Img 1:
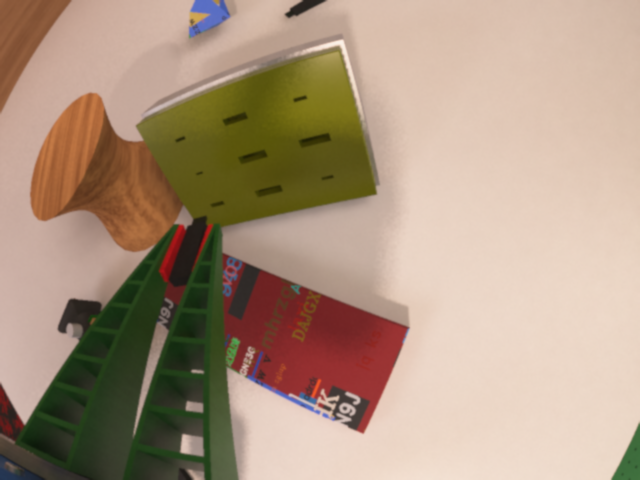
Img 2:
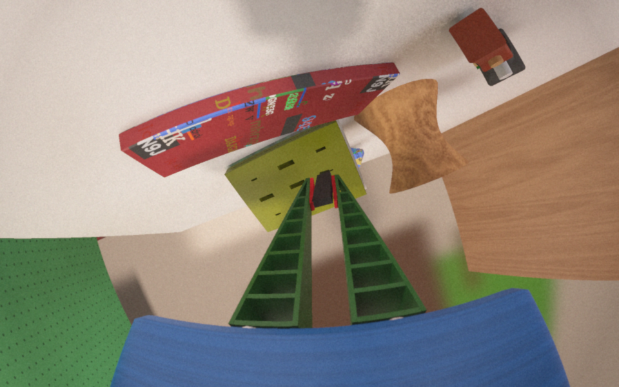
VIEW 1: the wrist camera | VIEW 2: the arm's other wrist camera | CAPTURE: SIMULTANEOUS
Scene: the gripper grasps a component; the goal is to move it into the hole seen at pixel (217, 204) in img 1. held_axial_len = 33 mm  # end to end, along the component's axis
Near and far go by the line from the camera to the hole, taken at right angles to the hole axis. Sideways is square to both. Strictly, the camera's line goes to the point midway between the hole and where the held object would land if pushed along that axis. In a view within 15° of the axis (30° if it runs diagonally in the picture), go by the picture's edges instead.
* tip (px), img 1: [200, 218]
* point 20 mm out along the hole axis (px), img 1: [204, 233]
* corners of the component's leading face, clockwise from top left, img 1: [193, 218], [206, 215], [207, 217], [194, 220]
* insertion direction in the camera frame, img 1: [0.05, -0.69, 0.72]
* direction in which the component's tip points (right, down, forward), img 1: [-0.06, -0.71, 0.71]
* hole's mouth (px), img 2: [320, 149]
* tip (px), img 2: [324, 171]
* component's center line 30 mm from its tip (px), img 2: [322, 199]
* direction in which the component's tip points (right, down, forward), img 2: [0.07, -0.55, 0.83]
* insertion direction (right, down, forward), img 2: [-0.04, -0.55, 0.83]
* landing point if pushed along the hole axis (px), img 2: [322, 158]
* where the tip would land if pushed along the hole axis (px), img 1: [213, 191]
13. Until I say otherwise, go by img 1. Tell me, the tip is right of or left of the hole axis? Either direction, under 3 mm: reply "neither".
left
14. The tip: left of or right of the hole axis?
left
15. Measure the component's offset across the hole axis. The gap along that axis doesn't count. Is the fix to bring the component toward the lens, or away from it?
Away from the lens, 5.8 mm.
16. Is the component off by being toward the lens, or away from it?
Toward the lens, 5.8 mm.
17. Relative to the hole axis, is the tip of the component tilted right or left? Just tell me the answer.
left
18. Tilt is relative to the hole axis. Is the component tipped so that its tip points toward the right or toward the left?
Its tip points toward the left.
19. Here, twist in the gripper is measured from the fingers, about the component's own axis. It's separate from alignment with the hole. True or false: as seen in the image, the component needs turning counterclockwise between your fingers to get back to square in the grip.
False
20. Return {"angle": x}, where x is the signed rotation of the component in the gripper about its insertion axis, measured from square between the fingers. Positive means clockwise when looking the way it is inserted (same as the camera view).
{"angle": -13}
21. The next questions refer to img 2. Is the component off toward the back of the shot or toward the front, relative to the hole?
Toward the back
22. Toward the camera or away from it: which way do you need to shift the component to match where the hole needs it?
Toward
